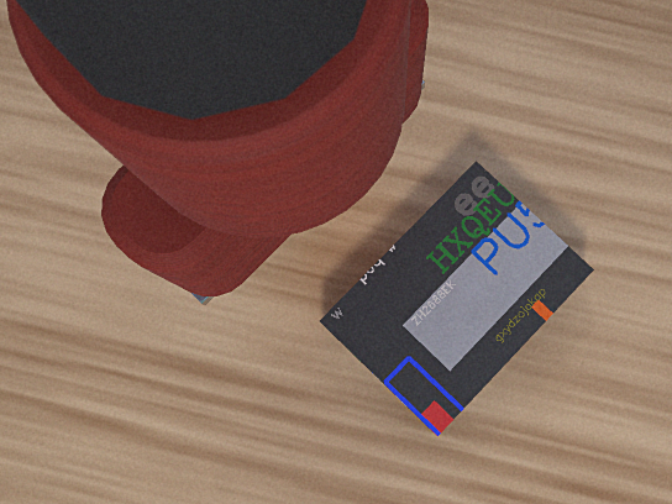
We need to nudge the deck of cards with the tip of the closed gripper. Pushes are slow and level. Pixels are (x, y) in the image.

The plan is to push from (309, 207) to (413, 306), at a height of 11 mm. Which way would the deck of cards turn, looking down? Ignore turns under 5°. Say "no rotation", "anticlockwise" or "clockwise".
anticlockwise
